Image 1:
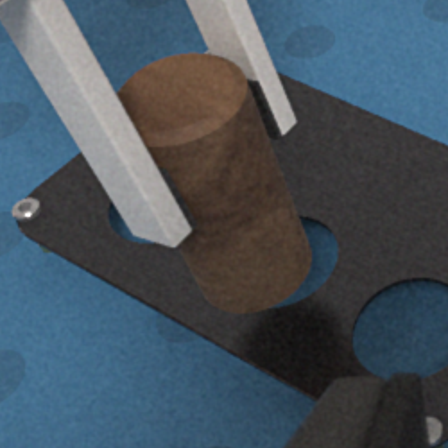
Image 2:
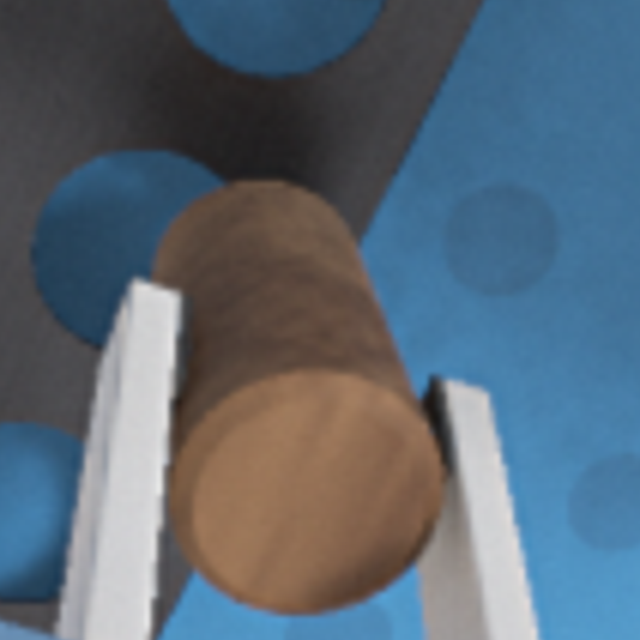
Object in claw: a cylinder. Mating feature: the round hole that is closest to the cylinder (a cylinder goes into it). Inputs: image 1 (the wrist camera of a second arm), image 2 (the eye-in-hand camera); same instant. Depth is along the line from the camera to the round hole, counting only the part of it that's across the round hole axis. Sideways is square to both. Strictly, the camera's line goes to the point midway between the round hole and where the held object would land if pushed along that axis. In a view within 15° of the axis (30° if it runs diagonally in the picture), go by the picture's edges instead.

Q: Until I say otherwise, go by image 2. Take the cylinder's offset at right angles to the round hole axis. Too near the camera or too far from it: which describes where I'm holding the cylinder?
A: Too near the camera.

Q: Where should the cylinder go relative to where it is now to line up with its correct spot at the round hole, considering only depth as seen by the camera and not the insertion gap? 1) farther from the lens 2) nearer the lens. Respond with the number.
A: 1

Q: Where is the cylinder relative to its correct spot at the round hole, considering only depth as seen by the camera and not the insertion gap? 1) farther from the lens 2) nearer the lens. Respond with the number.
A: 2

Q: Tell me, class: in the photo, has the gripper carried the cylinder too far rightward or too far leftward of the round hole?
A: It has carried it too far rightward.

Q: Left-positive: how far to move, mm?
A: 14 mm
